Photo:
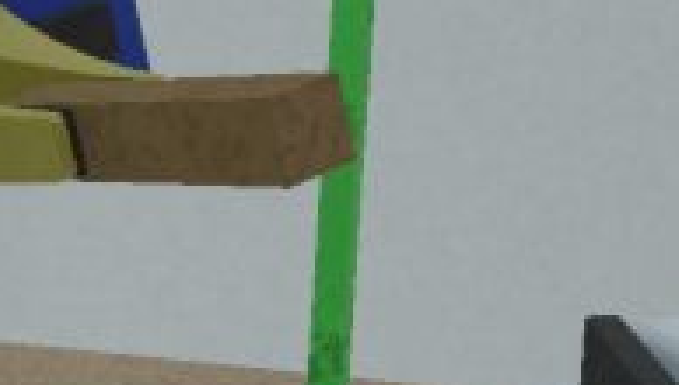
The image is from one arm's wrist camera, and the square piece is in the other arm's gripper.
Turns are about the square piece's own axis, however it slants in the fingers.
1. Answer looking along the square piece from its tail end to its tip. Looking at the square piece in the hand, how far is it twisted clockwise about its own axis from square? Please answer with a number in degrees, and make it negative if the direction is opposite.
0
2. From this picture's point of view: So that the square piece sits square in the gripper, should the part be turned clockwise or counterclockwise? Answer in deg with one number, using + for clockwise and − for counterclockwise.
0
